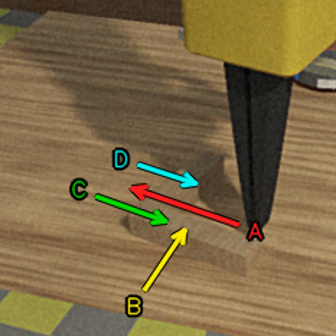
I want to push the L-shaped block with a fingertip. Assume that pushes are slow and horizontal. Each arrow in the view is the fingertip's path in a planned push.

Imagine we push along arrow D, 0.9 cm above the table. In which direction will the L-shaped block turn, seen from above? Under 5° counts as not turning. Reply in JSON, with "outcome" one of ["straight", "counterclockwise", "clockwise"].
{"outcome": "clockwise"}

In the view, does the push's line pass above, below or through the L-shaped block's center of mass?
Above it

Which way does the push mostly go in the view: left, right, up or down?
right

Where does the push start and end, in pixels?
From (139, 165) to (195, 183)
